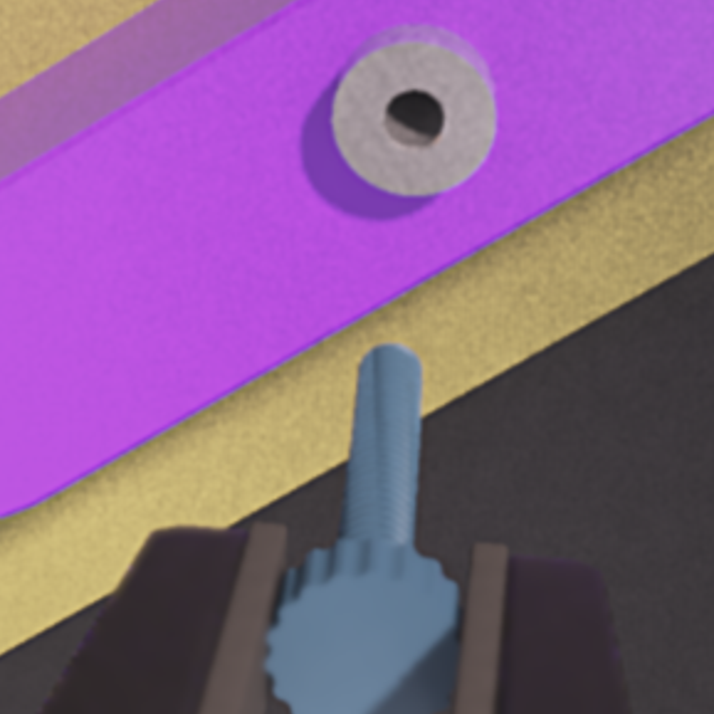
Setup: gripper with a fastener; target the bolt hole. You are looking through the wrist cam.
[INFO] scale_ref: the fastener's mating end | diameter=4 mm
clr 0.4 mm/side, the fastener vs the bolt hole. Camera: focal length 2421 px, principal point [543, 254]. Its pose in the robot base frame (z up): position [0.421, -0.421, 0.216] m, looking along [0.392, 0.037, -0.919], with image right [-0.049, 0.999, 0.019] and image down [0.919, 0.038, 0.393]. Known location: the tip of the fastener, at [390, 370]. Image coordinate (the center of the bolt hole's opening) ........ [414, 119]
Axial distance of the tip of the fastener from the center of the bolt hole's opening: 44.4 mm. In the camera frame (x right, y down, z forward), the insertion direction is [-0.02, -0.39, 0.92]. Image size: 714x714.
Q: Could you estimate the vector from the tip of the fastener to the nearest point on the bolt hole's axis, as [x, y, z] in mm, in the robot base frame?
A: [0.1, 0.1, 0.0]
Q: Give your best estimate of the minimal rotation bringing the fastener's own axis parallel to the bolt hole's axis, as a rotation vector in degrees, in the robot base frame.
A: [0, 0, 0]
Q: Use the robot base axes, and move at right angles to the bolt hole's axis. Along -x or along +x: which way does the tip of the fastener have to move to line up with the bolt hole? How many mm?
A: 0 mm
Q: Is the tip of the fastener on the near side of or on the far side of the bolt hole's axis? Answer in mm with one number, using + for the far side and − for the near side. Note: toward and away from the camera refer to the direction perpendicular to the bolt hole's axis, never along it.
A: 0
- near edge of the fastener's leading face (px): [393, 341]
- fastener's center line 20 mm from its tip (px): [375, 537]
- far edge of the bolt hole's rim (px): [411, 148]
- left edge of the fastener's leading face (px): [358, 367]
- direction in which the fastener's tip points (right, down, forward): [-0.02, -0.39, 0.92]
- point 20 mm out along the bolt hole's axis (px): [405, 218]
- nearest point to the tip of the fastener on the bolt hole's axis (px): [392, 372]
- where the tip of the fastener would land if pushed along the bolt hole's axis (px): [413, 118]
